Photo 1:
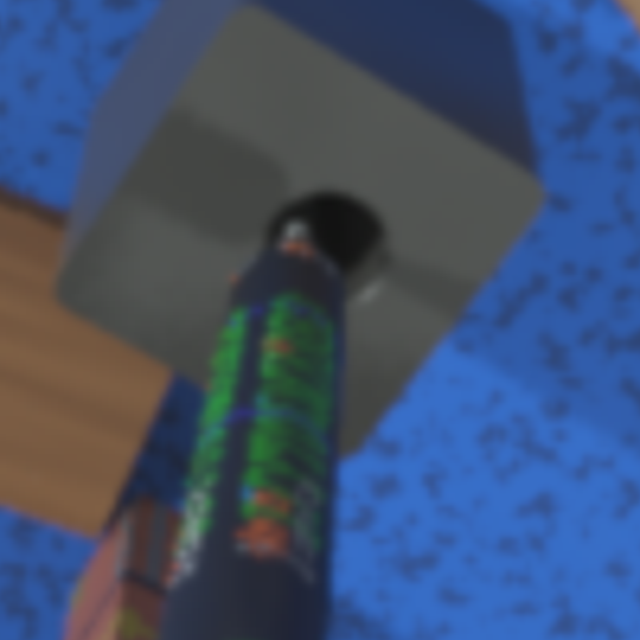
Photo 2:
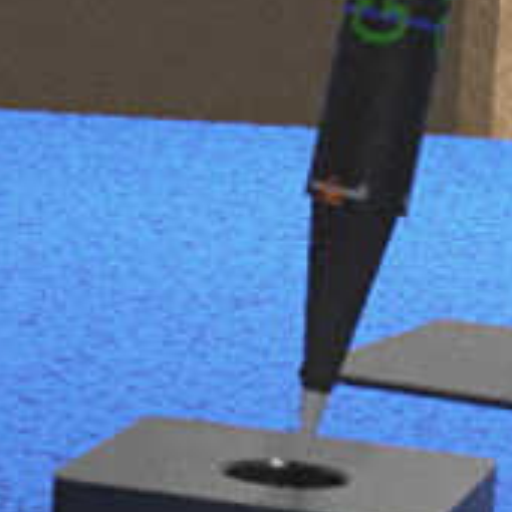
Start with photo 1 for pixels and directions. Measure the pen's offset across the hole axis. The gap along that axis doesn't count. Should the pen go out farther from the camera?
Yes
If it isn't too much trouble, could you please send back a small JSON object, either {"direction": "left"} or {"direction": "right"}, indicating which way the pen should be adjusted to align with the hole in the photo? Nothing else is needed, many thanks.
{"direction": "right"}
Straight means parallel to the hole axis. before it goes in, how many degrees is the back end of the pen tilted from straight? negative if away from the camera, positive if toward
+9°
